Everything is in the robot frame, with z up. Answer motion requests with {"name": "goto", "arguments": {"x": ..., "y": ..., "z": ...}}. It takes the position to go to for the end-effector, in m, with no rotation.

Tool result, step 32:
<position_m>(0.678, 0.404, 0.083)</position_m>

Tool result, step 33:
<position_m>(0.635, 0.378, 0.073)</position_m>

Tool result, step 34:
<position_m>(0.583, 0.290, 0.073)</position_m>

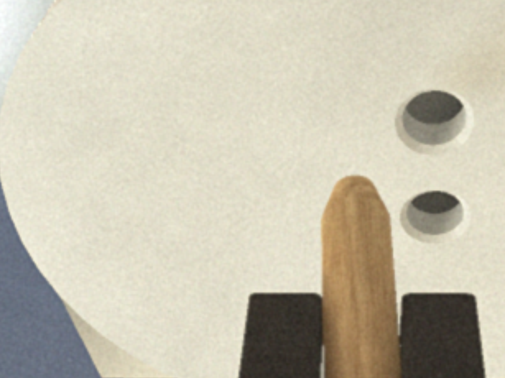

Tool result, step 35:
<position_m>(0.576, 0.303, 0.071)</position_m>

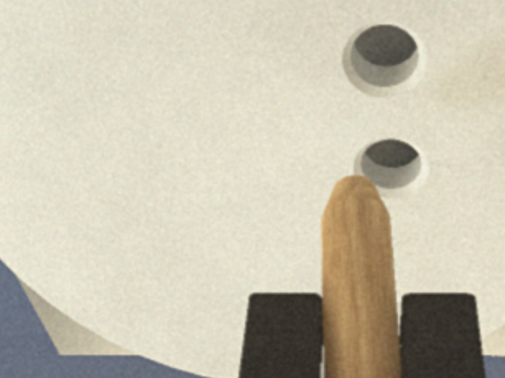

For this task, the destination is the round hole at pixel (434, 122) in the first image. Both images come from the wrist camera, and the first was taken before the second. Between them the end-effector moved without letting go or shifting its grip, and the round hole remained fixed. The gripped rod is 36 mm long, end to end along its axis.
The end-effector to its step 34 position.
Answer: {"name": "goto", "arguments": {"x": 0.583, "y": 0.290, "z": 0.073}}

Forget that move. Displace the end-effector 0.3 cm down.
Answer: {"name": "goto", "arguments": {"x": 0.576, "y": 0.303, "z": 0.068}}
